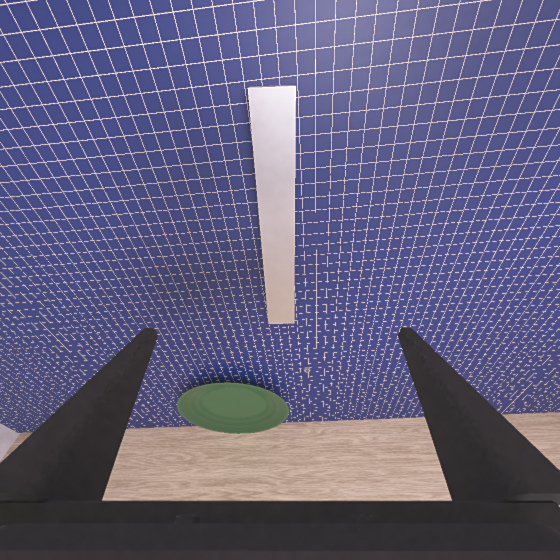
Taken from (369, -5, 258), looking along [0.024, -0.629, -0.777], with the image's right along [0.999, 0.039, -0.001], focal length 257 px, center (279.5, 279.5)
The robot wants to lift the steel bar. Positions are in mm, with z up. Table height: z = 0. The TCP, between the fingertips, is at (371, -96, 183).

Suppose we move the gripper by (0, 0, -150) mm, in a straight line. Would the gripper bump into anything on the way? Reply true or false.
false

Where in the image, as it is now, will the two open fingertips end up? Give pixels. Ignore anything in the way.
(218, 201) and (339, 200)

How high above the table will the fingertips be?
33 mm
